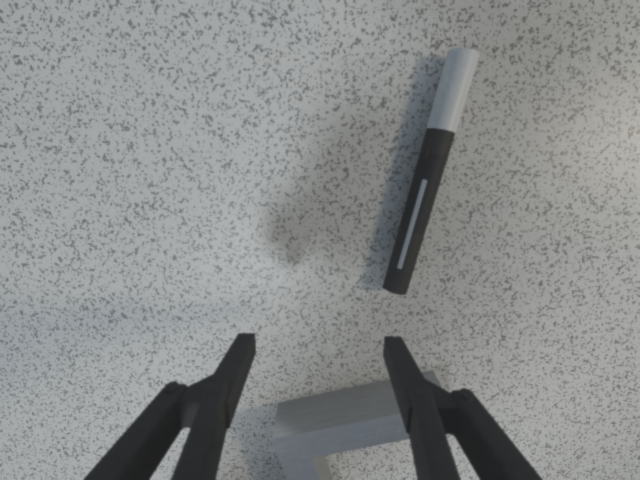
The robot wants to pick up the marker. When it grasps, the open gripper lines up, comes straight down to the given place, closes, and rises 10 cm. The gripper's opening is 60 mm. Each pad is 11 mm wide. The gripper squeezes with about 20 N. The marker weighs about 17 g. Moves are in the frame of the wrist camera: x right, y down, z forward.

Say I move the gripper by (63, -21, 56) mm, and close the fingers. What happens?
It's held firmly, and lifts cleanly.
